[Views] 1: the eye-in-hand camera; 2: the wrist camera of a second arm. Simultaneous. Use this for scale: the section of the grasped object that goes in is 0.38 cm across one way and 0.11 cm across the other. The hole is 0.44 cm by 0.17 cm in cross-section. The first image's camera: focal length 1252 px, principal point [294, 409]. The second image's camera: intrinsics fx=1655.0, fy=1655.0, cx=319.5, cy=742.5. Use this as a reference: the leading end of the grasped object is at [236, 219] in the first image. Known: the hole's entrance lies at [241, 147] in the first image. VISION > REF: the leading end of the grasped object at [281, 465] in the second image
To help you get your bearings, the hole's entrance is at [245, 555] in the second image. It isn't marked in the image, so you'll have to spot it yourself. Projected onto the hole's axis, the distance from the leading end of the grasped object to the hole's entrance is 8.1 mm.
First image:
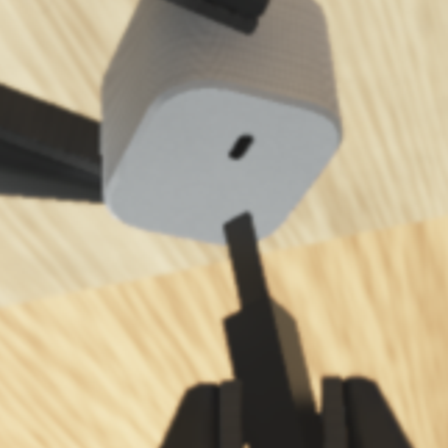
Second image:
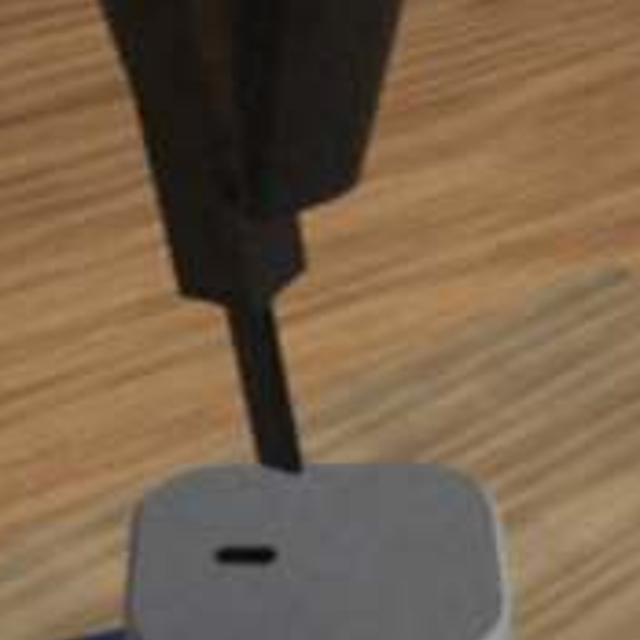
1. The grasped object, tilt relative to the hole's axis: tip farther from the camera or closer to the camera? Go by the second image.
closer

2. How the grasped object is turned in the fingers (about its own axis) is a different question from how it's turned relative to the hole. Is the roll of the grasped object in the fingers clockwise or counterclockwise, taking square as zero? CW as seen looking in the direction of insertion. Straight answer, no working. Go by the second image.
counterclockwise

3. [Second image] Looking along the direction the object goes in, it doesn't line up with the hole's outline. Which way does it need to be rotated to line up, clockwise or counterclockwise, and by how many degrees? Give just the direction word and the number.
counterclockwise 35.3

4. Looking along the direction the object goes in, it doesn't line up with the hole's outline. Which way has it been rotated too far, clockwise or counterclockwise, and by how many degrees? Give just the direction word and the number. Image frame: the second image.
clockwise 35.3

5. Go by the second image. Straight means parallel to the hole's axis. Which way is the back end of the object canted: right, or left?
It's canted left.

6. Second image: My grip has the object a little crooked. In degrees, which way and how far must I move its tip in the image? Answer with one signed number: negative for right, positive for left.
7.7°

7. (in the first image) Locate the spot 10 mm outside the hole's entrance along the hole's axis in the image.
[248, 218]

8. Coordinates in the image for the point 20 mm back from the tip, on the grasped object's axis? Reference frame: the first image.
[268, 360]

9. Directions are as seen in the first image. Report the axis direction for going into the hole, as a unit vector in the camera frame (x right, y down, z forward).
[-0.10, -0.88, 0.46]

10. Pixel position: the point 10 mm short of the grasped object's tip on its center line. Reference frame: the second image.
[255, 342]

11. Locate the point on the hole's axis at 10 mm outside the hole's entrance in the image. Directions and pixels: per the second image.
[239, 445]

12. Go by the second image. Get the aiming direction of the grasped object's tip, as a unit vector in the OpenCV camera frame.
[0.15, 0.69, 0.71]

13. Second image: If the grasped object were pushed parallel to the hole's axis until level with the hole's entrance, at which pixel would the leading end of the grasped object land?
[284, 554]

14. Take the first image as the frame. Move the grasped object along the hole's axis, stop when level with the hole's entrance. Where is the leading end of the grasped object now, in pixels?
[231, 162]

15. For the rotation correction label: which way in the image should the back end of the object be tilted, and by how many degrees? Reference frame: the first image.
Left, 5.3°

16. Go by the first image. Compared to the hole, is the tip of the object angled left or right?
Left.
